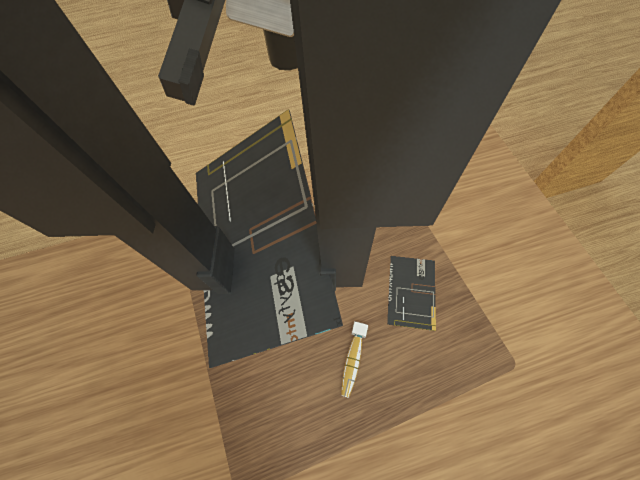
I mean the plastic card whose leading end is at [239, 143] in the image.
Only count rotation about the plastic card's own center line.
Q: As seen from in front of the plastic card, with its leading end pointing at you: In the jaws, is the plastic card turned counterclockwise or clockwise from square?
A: Clockwise
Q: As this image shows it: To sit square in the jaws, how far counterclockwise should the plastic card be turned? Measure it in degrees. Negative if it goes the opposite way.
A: -28
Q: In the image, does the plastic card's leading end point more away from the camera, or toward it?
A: Away
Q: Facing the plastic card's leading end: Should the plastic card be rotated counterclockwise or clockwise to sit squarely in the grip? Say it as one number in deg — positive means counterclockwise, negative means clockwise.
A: +28
